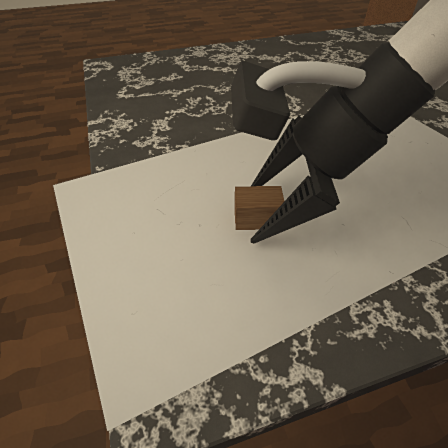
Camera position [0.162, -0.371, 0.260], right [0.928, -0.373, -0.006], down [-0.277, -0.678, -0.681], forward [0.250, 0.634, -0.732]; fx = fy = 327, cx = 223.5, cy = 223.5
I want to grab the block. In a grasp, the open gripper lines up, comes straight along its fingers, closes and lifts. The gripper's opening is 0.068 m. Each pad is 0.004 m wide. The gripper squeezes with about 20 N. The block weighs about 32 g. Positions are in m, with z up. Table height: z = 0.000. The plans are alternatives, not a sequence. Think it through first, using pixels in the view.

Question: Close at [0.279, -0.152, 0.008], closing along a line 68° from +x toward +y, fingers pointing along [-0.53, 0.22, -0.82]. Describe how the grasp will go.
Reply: Open fingertips: [251, 239] and [248, 194]
Their height above the table: 0.008 m
Way in: clear.
The fingers overlap it by 0.032 m from their tips.
Width at the pads: 0.032 m
Once gripped, the pads press on it head-on.
Weight: about 32 g
Center of mass: [258, 208]
The pads can hold that.
Answer: It's held firmly, and lifts cleanly.

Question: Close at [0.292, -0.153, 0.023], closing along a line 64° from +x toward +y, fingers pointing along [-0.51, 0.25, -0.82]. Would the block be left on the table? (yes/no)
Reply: Open fingertips: [263, 226] and [262, 182]
Their height above the table: 0.023 m
Way in: clear.
The fingers overlap it by 0.013 m from their tips.
Width at the pads: 0.033 m
Once gripped, the pads press on it about 5° from head-on.
Weight: about 32 g
Center of mass: [258, 208]
The pads can hold that.
Answer: no
